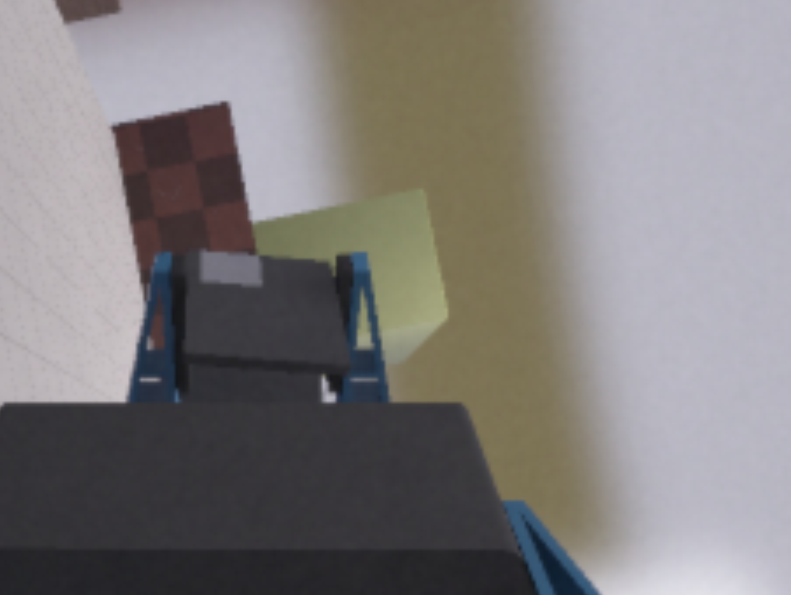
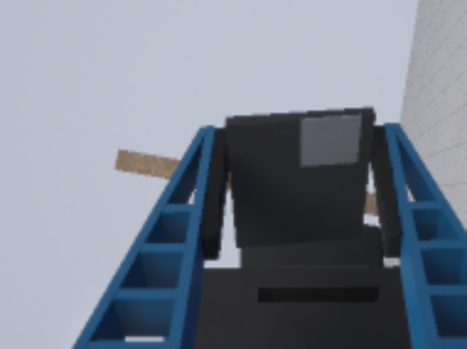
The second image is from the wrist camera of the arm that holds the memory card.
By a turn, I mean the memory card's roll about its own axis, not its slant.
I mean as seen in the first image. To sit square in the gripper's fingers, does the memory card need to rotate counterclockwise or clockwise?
Counterclockwise
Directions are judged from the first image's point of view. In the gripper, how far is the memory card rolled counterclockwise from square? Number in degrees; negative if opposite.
-6
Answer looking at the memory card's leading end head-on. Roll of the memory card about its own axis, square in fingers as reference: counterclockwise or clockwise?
Clockwise
